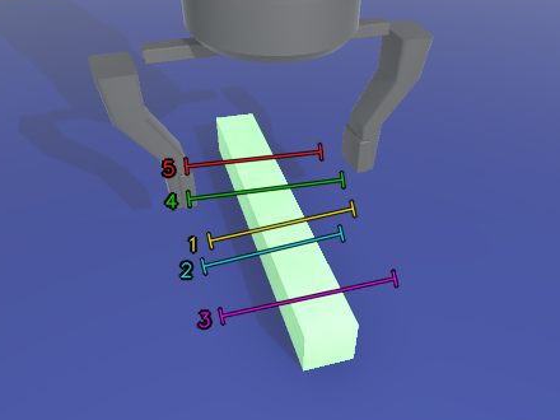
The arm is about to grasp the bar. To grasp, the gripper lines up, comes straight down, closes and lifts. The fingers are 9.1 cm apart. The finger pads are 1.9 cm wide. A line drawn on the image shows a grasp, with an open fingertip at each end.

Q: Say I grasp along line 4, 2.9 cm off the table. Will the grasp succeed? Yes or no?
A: No
